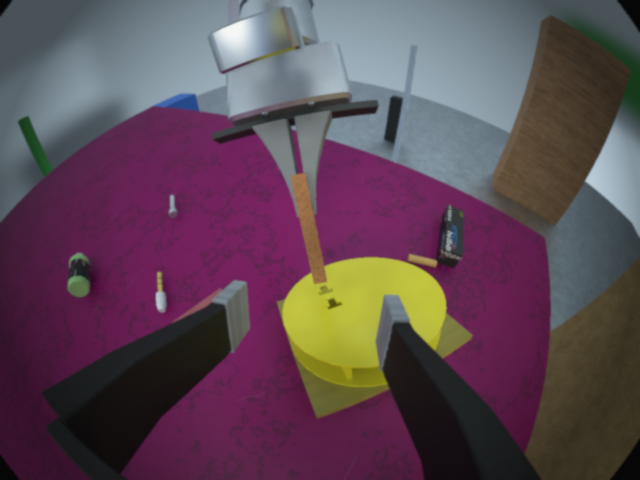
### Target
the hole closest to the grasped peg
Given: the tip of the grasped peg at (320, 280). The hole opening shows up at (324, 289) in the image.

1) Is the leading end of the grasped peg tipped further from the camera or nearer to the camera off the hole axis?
Nearer

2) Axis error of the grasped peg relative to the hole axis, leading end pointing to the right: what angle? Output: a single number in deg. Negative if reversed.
+2.1

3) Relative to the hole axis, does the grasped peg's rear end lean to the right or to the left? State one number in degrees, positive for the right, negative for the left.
-2.1

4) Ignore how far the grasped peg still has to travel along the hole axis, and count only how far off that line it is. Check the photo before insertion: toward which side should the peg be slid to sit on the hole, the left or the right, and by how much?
The right, 1.6 mm

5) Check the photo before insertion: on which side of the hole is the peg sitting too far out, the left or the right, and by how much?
The left, 1.6 mm

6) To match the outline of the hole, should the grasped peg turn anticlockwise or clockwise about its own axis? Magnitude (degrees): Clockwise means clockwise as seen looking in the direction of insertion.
Hard to tell from this view: somewhere between 2.0 deg clockwise and 30.0 deg anticlockwise. I'd look again from closer, or from another side.

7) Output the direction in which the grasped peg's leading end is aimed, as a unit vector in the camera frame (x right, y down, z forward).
[0.19, 0.94, 0.27]

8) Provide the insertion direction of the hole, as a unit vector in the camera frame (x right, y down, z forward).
[0.15, 0.91, 0.39]

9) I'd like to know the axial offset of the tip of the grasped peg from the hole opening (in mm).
10.8 mm

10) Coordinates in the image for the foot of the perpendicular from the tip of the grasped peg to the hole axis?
(322, 278)

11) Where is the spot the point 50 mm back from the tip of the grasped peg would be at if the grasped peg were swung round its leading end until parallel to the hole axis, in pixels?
(310, 220)

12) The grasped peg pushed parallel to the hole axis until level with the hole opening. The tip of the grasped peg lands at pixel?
(322, 291)

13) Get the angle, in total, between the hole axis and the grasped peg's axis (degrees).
7.6 deg
